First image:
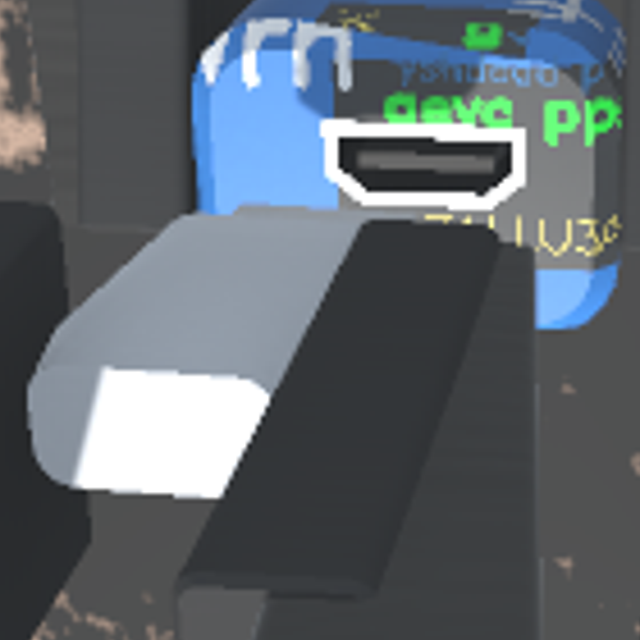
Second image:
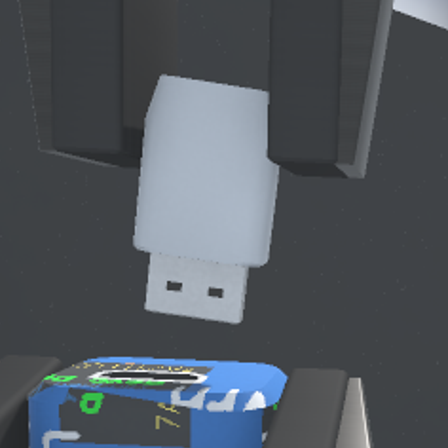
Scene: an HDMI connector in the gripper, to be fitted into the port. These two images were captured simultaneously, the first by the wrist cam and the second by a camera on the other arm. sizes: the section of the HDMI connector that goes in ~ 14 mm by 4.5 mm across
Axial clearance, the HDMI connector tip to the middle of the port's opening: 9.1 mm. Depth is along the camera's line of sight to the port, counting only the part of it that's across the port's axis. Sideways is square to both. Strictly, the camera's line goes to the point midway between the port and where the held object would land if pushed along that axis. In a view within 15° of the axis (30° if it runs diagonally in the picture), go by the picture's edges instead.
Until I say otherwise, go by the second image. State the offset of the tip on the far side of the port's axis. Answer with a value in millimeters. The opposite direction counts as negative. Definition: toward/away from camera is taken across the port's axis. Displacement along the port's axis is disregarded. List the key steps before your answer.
The second image: tip at (195, 315), port at (151, 375)
The first image: tip at (331, 233), port at (425, 165)
Let g be the gap along the axis, d the offset away from the second image's camera, and s the offset to the right in the second image
s ≈ 6.4 mm
In the second image it looks 9.1 mm out along the axis: 0.98 g + 0.2 d - 0.01 s = 9.1
In the first image it looks -4.1 mm across the axis (right is positive): 0.67 d - 0.74 s = -4.1
Solving: g = 9.2 mm, d = 0.9 mm
Answer: 0.9
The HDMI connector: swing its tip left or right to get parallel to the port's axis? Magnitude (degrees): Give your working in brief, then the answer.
Tip at (195, 315)
30 mm back along its center line: (217, 114)
If it were straight, that would be at (196, 112)
The difference has a component of 21.3 px right
At about 7.06 px/mm, that's 21.3 / 7.06 = 3.0 mm
Its rear end leans asin(3.0 / 30) = 6° that way, so its tip points left
Answer: 6° right
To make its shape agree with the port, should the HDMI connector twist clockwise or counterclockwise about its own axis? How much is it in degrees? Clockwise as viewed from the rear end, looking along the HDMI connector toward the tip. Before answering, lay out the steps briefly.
Across its tip, its midline runs from (149, 309) to (241, 322)
Matched to the port, that would run from (149, 308) to (241, 322)
So it's rolled about 1° counterclockwise
Answer: 1° clockwise
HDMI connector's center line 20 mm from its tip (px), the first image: (237, 340)
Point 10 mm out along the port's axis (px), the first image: (402, 209)
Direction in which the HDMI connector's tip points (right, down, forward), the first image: [0.11, -0.35, 0.93]
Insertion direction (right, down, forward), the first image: [0.01, -0.35, 0.94]
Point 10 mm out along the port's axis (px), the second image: (151, 310)
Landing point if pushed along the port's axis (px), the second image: (195, 374)
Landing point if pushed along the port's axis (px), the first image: (355, 192)
